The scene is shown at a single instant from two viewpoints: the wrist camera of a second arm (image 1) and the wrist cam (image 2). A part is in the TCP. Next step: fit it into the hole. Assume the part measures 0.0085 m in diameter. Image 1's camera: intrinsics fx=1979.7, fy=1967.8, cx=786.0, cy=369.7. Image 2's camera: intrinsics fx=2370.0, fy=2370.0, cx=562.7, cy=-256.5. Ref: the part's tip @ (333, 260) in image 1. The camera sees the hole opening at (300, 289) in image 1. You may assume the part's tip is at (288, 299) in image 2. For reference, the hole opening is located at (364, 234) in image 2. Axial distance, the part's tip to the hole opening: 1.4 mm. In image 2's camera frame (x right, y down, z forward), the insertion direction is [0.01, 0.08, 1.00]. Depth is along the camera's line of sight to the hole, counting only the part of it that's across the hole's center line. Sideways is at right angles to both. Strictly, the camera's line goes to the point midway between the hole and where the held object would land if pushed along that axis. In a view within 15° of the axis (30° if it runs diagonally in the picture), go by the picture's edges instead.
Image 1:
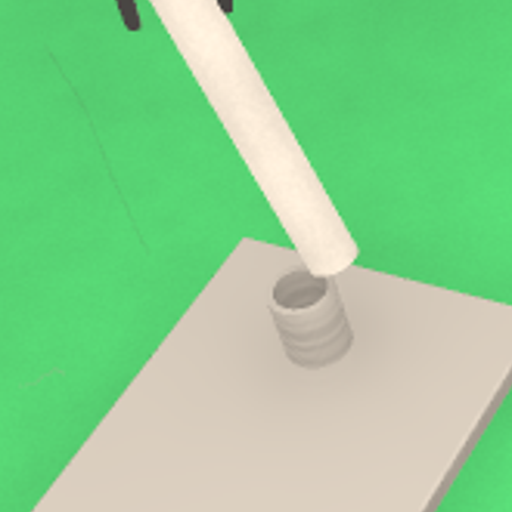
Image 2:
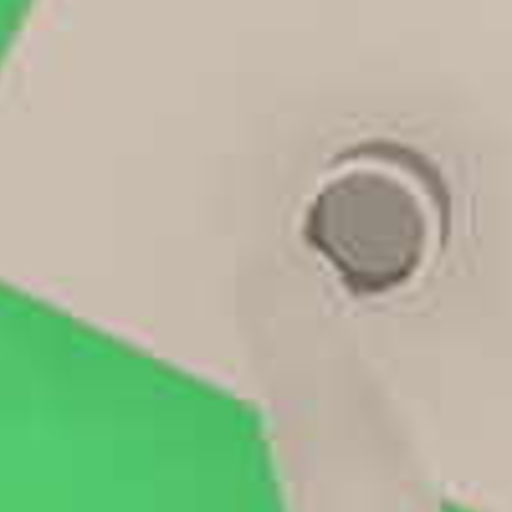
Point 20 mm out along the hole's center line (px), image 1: (268, 200)

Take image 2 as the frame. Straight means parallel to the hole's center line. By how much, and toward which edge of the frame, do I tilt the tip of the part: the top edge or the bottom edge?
10° toward the bottom edge

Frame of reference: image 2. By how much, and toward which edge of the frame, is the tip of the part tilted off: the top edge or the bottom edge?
10° toward the top edge
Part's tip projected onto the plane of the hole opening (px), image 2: (290, 296)
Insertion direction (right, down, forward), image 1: [0.05, 0.65, 0.76]

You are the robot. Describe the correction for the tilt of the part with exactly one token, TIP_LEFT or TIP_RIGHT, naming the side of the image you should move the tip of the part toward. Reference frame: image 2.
TIP_RIGHT

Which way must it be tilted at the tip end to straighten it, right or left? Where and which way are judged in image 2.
right

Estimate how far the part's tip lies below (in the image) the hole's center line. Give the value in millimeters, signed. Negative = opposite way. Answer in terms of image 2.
4.5
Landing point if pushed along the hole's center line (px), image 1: (335, 266)
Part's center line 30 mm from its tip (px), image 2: (345, 462)
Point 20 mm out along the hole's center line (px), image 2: (335, 273)

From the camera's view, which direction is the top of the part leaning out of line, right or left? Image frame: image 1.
Left
